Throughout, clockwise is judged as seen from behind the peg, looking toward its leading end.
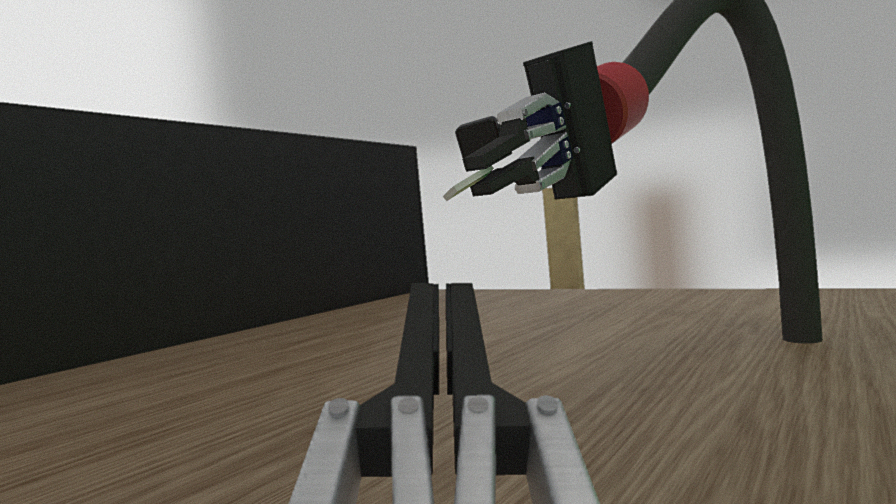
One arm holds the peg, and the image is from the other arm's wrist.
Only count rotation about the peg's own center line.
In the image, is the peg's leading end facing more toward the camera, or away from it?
Toward
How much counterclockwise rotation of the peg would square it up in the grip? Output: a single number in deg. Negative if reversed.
+28
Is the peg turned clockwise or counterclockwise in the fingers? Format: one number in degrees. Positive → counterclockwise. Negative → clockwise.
-28
